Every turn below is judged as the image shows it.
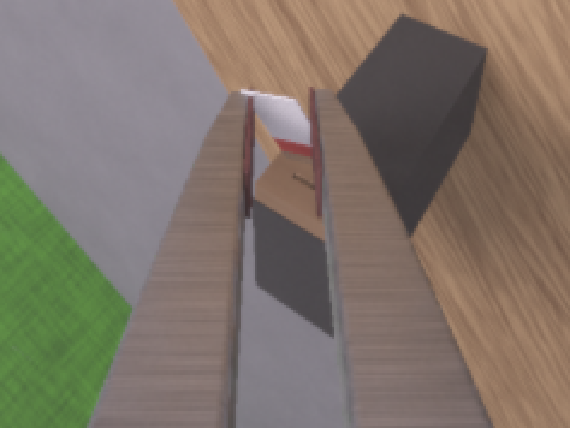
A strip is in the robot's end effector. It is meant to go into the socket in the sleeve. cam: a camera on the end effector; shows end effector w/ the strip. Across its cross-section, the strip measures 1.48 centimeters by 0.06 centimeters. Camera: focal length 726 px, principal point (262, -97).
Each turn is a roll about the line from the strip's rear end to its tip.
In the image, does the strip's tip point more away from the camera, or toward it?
away
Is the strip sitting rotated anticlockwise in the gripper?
no
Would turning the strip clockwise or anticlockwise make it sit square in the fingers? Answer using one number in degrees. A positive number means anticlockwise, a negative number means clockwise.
25
